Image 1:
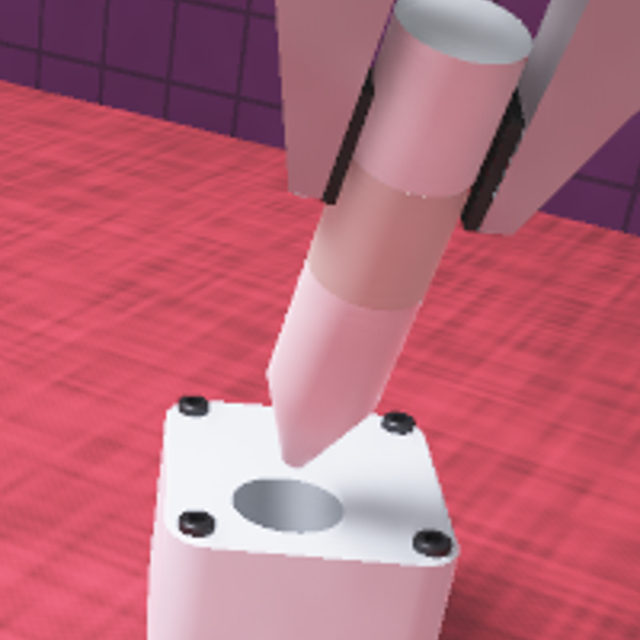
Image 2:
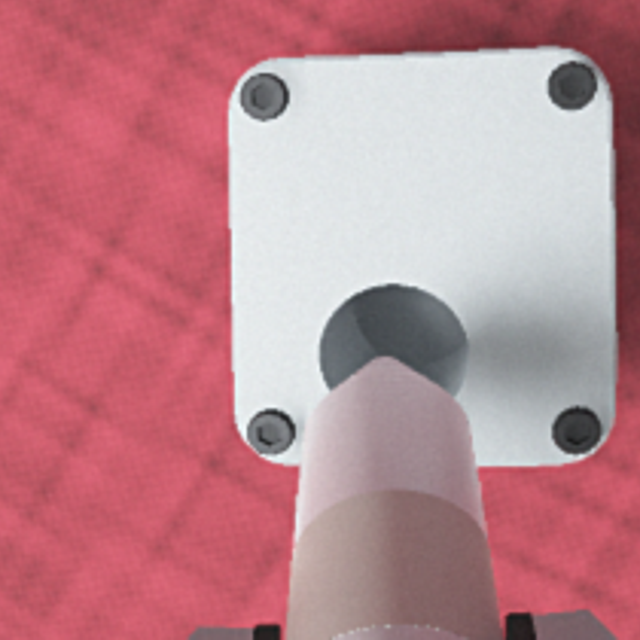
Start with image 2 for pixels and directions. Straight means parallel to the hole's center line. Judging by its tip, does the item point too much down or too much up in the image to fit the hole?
up

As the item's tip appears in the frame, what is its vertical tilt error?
Tip tilted up

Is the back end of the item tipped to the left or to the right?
right

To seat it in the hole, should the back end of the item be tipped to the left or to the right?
left
